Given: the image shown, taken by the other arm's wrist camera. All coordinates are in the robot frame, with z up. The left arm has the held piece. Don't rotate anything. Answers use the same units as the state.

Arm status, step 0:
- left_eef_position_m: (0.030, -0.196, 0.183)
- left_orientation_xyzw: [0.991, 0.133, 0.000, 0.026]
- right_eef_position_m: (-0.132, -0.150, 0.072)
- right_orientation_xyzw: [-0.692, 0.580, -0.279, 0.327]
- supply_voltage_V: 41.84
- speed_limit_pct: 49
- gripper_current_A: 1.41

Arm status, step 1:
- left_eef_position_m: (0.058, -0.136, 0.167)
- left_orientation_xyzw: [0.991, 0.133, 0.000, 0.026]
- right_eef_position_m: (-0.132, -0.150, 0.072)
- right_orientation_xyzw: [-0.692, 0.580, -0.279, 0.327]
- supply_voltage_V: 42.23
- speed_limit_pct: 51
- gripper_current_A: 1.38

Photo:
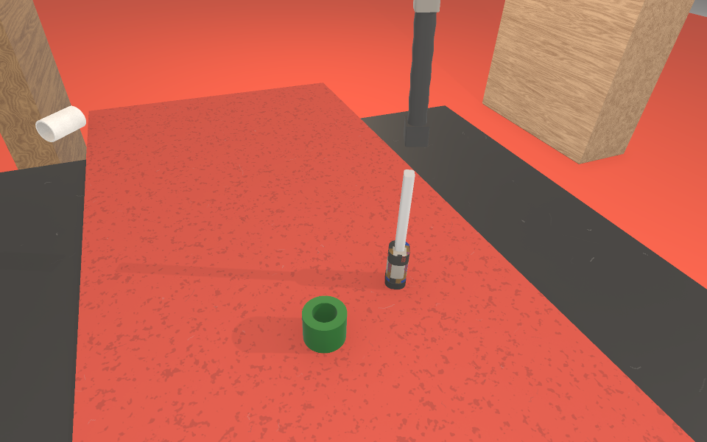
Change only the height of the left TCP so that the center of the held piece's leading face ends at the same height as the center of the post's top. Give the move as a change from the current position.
(0.000, 0.000, -0.016)
